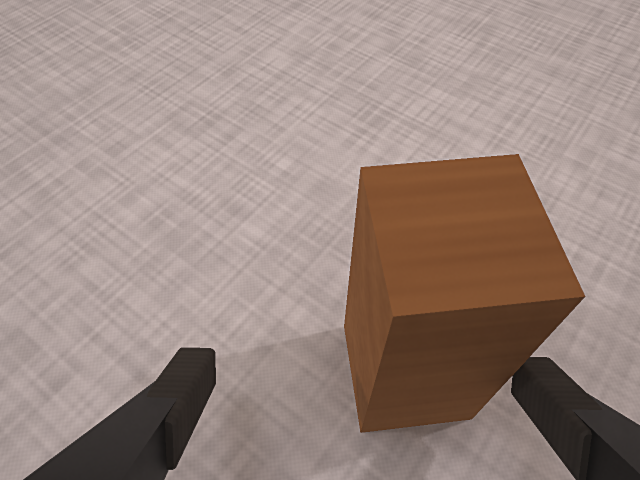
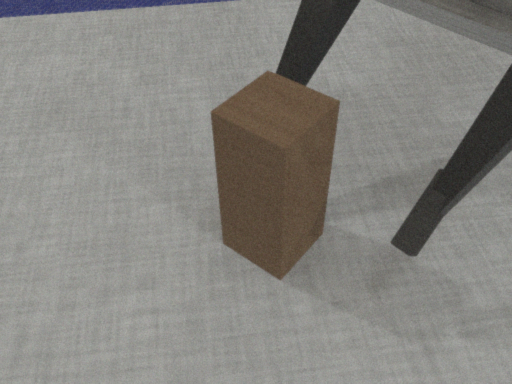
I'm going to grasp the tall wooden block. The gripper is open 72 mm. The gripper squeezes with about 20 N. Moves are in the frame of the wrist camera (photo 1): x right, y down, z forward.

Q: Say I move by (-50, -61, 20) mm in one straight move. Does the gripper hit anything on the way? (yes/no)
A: yes
